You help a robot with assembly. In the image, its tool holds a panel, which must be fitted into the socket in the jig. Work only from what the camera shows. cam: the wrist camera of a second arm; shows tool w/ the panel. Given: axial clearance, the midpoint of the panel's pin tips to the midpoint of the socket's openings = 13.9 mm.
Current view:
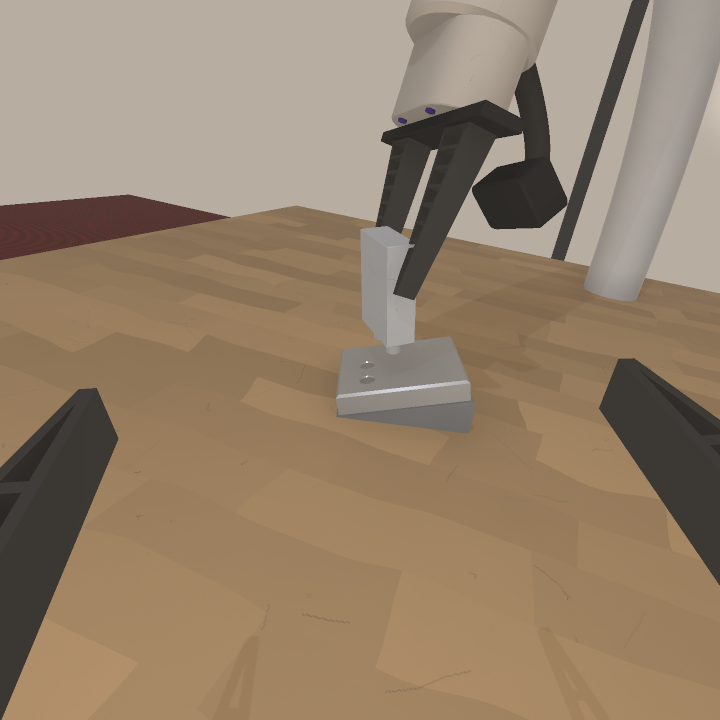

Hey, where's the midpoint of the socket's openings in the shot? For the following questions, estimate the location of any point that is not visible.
(367, 372)
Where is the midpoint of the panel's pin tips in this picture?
(386, 344)
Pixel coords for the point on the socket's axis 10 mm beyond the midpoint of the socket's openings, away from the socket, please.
(365, 357)
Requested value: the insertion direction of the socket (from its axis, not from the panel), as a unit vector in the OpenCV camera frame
[0.14, 0.89, 0.43]
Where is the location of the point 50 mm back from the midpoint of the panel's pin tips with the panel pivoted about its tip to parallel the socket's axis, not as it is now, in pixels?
(376, 263)
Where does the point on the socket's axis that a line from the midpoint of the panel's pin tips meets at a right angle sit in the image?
(364, 351)
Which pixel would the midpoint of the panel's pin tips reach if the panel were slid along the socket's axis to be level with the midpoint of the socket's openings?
(389, 365)
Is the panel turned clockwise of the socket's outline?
No.
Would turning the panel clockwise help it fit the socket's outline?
Yes.
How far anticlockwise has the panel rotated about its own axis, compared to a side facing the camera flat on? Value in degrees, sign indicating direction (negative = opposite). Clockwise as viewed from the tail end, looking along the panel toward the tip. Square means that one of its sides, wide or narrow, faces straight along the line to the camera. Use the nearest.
+22.4
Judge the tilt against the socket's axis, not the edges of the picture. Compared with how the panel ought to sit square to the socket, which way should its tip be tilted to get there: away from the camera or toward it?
Toward it
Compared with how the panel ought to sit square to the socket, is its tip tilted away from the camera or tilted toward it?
Away from the camera
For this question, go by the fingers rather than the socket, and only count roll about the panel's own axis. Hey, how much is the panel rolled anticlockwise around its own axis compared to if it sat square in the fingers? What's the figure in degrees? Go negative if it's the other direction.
+0.5
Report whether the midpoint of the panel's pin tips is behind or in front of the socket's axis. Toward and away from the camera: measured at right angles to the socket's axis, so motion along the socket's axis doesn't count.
behind
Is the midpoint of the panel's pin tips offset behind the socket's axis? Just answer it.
yes
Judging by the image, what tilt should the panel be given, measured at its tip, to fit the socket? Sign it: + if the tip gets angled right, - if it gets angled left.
6.6°
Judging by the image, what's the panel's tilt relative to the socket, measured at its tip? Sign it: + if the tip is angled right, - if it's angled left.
-6.6°
